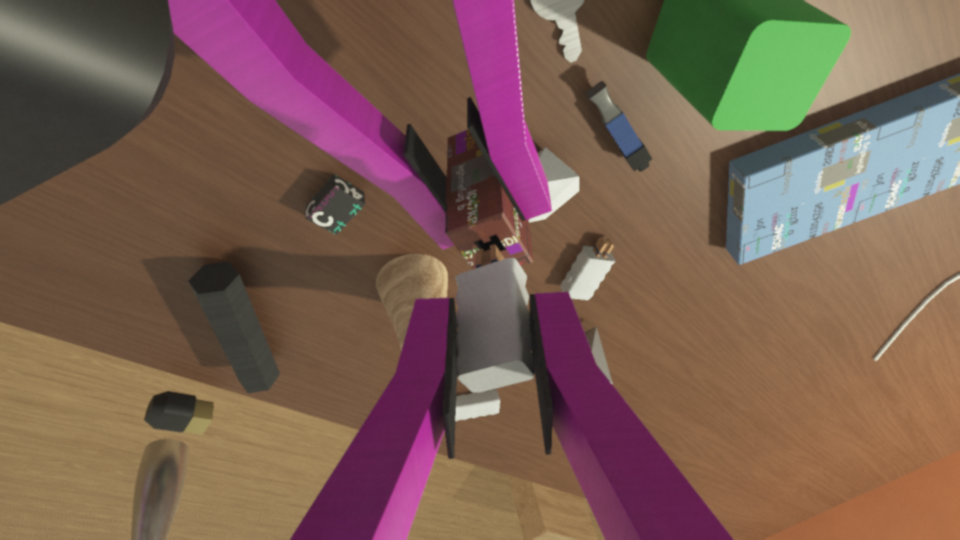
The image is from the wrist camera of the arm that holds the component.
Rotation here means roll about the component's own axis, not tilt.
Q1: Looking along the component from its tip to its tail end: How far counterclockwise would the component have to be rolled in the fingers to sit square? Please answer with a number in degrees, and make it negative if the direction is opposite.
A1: 22.9
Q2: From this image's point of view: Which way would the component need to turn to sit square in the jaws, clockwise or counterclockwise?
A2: Clockwise
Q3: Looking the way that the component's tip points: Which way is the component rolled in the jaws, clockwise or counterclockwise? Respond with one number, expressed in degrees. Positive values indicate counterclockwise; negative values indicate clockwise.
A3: 22.9
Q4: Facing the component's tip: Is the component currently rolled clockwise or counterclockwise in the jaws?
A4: Clockwise
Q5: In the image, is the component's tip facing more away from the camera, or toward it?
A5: Away
